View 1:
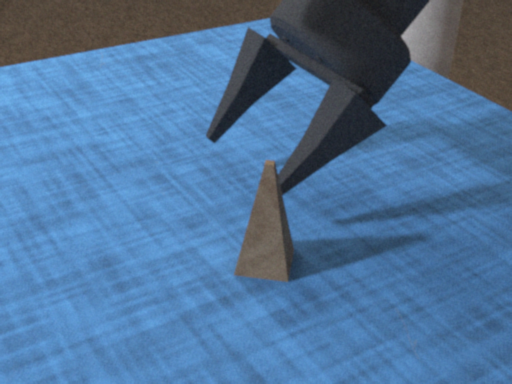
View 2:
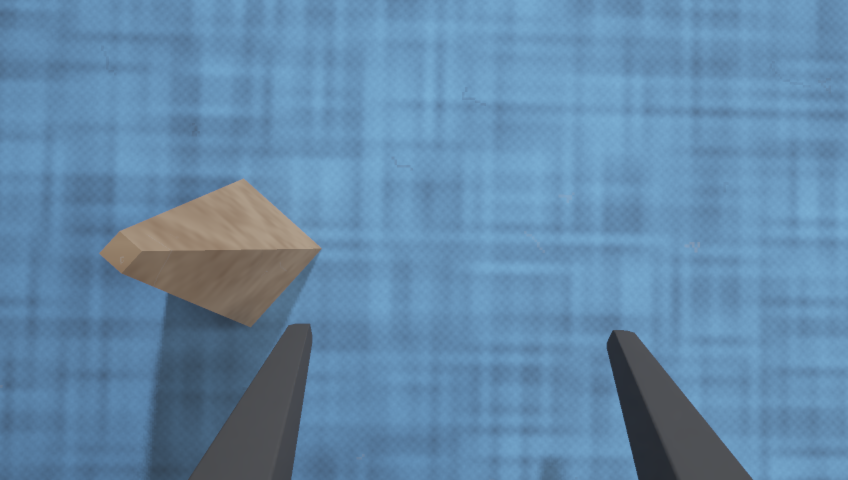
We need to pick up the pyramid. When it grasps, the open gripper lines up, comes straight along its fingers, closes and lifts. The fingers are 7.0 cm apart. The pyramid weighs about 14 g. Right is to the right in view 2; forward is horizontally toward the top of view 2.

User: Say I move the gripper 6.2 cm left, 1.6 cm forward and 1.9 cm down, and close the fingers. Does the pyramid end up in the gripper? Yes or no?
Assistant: No

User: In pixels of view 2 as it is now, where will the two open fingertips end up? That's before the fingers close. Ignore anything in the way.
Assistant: (89, 262) and (353, 268)
